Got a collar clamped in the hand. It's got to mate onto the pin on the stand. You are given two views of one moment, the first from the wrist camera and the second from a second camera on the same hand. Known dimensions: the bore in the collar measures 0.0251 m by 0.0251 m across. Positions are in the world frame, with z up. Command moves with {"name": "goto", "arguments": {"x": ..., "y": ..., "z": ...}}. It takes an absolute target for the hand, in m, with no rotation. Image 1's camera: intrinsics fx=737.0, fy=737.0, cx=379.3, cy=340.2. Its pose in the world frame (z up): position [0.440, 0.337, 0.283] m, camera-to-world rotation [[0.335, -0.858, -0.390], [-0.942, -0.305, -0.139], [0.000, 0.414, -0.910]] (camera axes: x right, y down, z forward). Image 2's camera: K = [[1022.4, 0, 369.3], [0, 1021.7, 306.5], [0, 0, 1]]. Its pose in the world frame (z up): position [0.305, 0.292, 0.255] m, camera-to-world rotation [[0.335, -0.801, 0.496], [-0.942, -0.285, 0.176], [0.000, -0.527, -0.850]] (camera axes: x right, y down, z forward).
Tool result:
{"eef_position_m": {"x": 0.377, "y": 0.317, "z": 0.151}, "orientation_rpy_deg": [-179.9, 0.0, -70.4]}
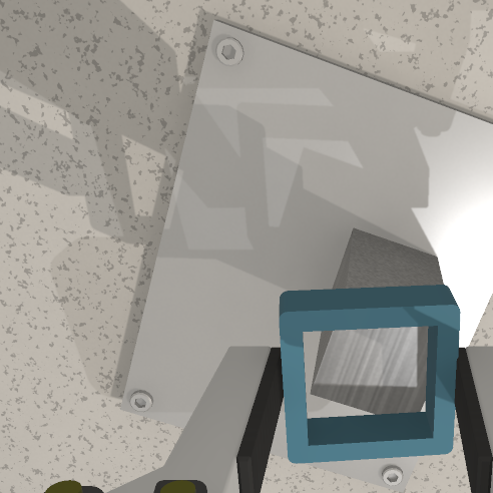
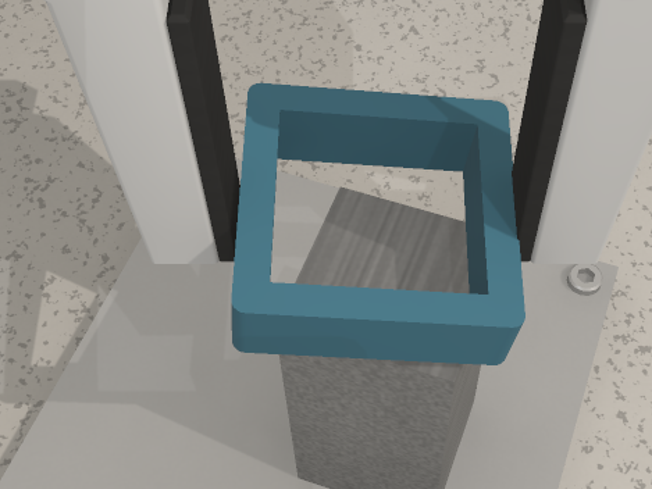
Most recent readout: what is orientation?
[-179.9, 0.0, -70.4]

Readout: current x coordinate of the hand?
0.377 m

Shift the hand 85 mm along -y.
{"name": "goto", "arguments": {"x": 0.377, "y": 0.232, "z": 0.151}}

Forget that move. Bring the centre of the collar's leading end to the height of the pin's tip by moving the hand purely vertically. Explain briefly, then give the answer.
Now at {"x": 0.377, "y": 0.317, "z": 0.151}
Move by {"x": 0.000, "y": 0.000, "z": -0.004}
x: 0.377 + 0.000 = 0.377
y: 0.317 + 0.000 = 0.317
z: 0.151 - 0.004 = 0.147
Answer: {"name": "goto", "arguments": {"x": 0.377, "y": 0.317, "z": 0.147}}
